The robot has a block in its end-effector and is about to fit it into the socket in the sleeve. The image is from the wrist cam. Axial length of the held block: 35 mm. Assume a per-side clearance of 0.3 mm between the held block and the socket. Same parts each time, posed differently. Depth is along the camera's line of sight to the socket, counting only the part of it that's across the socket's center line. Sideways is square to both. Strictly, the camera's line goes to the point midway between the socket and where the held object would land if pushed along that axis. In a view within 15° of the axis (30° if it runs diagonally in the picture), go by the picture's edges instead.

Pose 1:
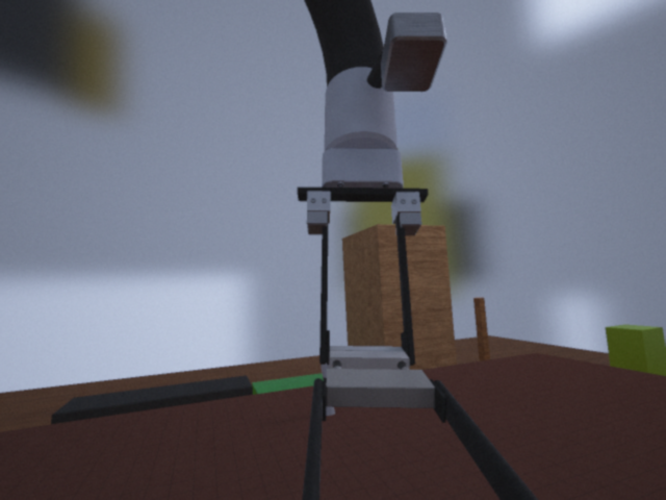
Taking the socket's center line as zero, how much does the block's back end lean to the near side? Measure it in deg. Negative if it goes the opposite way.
0

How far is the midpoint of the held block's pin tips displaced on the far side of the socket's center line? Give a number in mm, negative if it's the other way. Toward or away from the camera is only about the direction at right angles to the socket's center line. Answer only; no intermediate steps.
0

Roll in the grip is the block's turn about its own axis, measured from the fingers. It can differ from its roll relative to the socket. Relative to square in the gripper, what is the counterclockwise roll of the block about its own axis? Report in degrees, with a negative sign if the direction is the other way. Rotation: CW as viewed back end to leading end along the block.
0

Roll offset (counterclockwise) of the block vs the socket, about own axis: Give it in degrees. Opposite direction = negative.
0

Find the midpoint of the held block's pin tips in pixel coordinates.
(371, 370)

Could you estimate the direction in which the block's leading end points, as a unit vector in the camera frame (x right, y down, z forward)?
[0.00, -0.02, 1.00]

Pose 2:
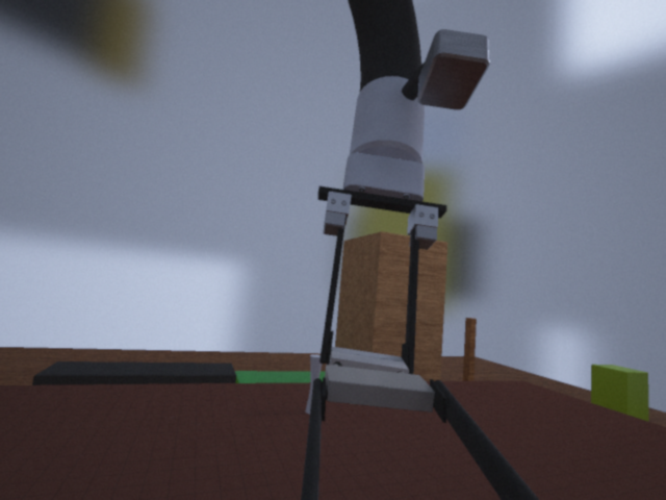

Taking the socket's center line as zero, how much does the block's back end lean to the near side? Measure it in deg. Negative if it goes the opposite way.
1

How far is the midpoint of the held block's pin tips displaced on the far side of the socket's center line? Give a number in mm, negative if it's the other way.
-4

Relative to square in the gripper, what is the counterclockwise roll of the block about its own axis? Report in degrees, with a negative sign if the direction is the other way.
-7

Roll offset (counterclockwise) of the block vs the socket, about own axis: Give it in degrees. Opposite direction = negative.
1

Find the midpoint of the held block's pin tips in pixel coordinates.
(368, 371)

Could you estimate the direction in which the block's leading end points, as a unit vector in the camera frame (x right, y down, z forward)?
[-0.06, 0.02, 1.00]

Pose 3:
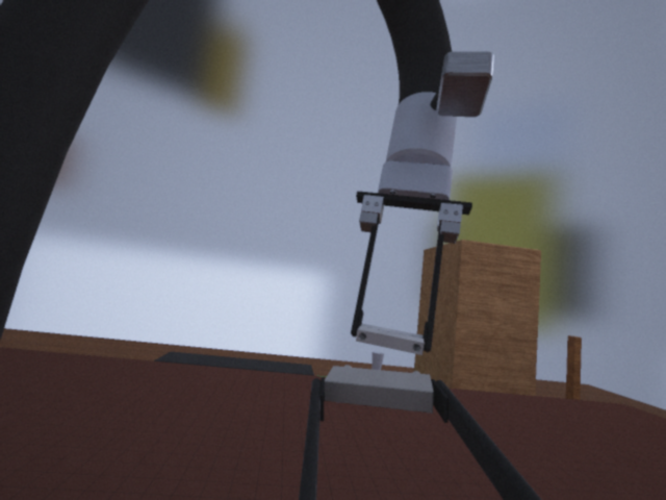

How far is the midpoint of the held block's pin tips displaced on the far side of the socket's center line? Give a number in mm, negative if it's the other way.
4

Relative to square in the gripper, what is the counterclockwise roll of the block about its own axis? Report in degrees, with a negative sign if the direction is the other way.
0

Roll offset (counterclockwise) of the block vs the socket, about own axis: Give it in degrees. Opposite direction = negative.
7

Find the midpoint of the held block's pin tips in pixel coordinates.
(381, 371)

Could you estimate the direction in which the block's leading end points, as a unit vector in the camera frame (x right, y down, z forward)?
[0.22, 0.01, 0.97]

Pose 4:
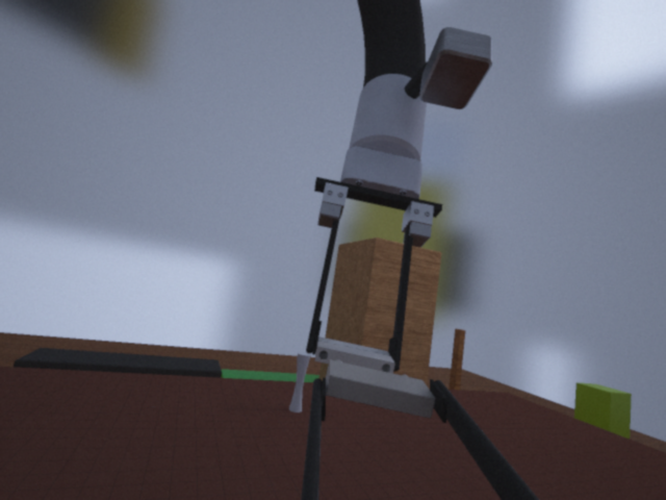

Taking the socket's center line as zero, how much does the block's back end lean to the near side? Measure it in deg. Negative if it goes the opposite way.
1

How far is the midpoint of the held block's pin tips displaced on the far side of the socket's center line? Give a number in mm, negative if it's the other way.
5

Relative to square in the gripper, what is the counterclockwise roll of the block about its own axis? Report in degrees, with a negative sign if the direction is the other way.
-12

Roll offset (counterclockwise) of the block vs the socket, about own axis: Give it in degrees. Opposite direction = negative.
0

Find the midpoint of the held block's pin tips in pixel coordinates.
(371, 371)

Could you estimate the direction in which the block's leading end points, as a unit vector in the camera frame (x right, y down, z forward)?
[0.00, 0.00, 1.00]

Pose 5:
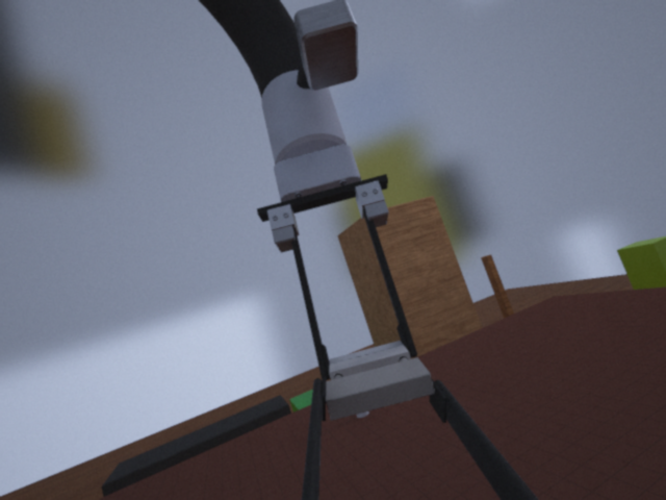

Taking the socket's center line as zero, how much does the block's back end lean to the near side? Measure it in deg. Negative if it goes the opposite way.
0

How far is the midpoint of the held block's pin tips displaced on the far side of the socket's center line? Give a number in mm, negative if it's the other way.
0

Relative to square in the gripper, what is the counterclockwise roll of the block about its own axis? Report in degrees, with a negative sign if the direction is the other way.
16

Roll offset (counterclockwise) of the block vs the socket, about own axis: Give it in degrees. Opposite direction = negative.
0

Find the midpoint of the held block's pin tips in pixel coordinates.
(371, 370)

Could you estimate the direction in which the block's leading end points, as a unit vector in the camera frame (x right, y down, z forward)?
[0.00, -0.02, 1.00]

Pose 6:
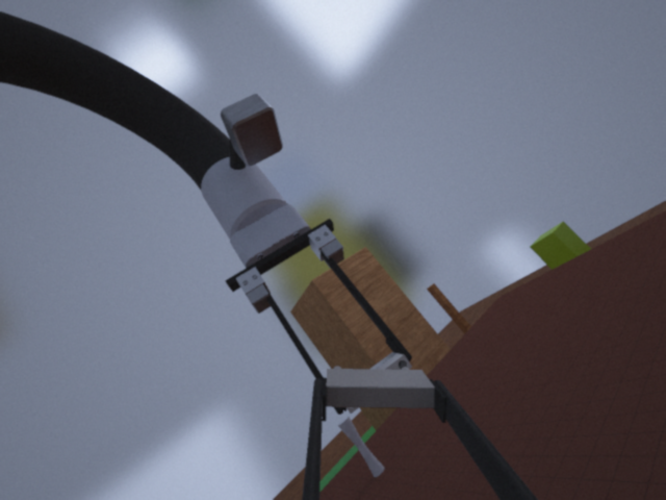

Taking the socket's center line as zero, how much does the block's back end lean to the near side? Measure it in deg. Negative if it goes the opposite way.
0

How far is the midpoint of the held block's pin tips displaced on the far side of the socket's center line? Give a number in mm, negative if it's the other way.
-12

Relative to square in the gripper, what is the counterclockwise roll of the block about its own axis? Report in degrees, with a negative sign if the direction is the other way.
0

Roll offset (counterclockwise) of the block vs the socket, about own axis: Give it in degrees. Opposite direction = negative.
-33

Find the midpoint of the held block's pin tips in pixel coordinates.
(371, 370)

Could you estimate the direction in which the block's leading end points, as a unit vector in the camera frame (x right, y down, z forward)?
[0.00, -0.02, 1.00]

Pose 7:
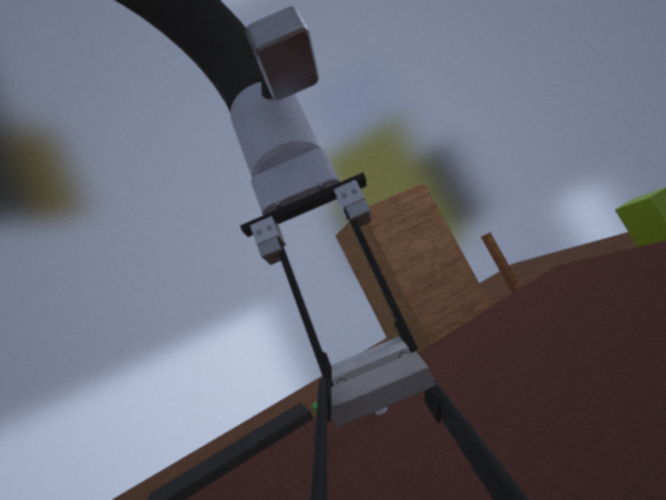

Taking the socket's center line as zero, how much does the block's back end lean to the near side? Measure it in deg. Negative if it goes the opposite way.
0

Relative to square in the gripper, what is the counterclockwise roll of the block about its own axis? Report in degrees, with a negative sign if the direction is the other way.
24

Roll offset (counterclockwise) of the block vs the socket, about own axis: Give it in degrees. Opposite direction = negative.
0

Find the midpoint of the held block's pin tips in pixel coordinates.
(372, 370)

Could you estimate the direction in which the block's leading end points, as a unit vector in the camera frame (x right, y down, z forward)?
[0.01, -0.02, 1.00]

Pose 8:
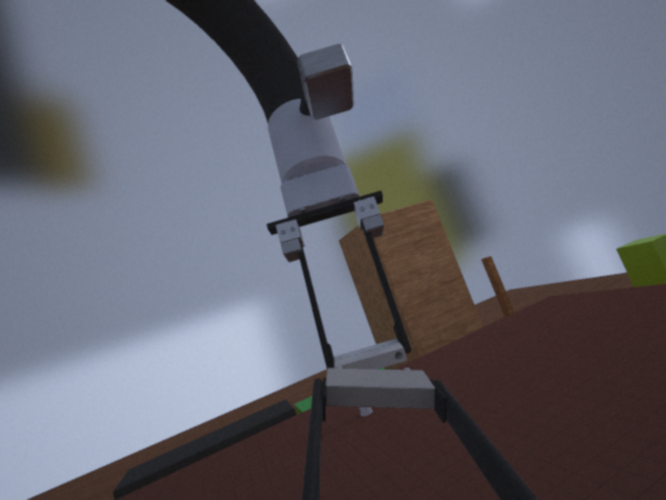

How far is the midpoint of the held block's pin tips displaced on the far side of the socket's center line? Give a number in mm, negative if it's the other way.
-7

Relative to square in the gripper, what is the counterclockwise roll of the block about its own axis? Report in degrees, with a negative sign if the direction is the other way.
0

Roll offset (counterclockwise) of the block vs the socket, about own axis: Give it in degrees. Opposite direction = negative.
-17

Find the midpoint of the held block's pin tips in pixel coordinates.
(372, 370)

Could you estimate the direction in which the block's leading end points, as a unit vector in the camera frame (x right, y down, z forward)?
[0.03, -0.01, 1.00]
